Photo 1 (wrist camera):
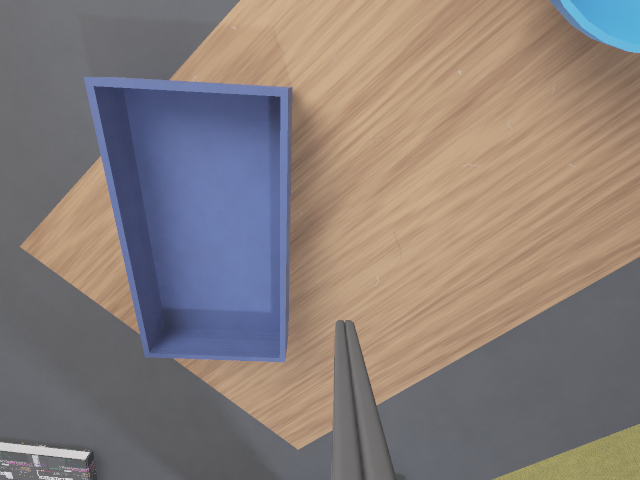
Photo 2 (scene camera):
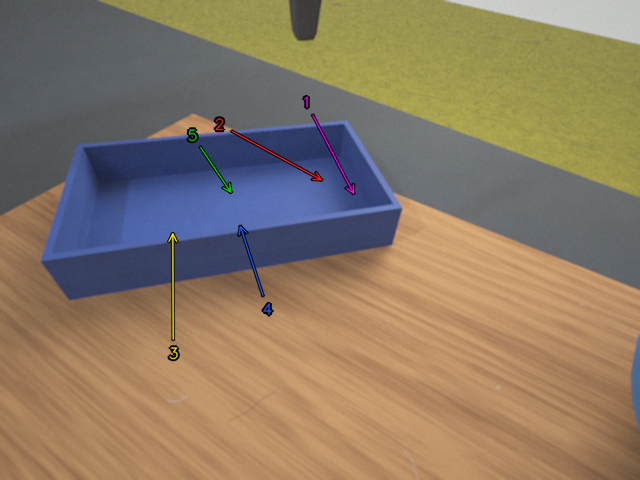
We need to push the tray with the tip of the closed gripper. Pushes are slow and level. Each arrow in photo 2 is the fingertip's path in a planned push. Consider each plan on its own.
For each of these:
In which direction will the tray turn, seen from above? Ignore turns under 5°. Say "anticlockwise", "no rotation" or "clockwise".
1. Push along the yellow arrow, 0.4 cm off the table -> clockwise
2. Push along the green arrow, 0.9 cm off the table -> no rotation
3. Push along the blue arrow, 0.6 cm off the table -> no rotation
